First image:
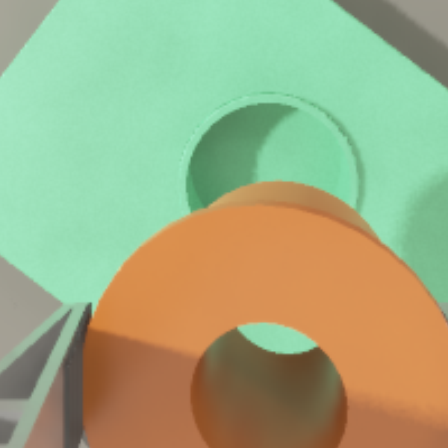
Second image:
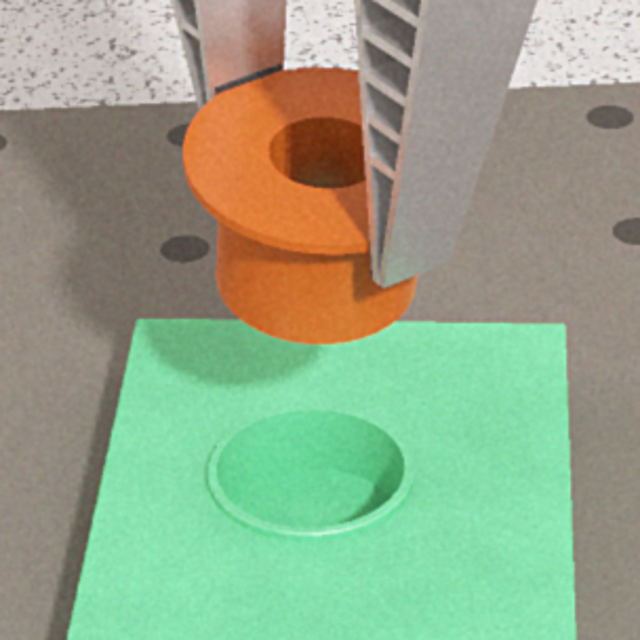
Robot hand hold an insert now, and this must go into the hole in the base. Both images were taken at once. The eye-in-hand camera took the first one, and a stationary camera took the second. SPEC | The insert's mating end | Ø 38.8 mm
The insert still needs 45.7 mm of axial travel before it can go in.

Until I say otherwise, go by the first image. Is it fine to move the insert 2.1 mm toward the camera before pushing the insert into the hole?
Not yet. Swing the insert's tail end 8° right, pivoting on its leading end. Then make that move, and guide it straight in.

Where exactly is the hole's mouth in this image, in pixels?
(268, 185)

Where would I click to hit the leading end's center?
(283, 292)

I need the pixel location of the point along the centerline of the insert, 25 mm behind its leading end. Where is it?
(270, 381)

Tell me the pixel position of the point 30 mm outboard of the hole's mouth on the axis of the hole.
(276, 240)

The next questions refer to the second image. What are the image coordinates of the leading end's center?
(315, 276)

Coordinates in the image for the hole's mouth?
(310, 466)

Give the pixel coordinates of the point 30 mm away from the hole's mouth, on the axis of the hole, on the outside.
(308, 347)

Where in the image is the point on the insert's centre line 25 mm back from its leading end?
(324, 171)

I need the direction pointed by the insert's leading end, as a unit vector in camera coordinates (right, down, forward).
[0.01, 0.64, 0.77]

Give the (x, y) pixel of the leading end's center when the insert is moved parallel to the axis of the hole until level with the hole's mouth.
(318, 462)

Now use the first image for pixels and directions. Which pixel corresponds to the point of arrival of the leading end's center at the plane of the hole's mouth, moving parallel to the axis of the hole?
(269, 193)

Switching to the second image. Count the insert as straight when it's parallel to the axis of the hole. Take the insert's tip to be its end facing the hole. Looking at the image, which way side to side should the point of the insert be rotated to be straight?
Right

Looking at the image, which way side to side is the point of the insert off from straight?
Left
